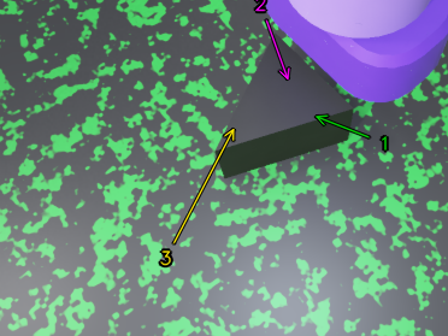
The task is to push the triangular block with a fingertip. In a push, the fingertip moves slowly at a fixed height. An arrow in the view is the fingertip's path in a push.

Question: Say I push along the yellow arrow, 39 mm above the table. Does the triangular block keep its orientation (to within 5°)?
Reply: No
